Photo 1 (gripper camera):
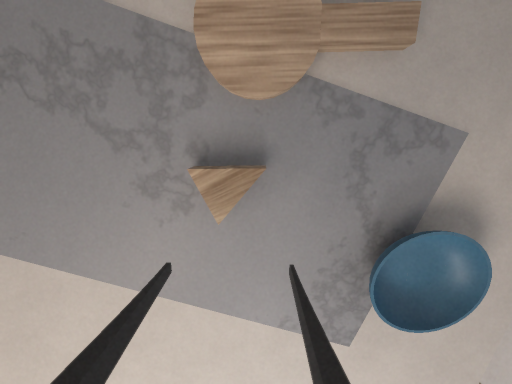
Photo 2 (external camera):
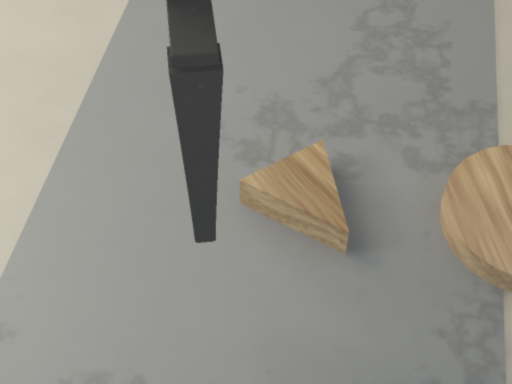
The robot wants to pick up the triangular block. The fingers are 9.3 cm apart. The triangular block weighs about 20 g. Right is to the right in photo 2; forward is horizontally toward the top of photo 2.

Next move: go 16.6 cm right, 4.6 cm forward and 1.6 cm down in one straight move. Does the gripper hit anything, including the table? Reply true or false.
false
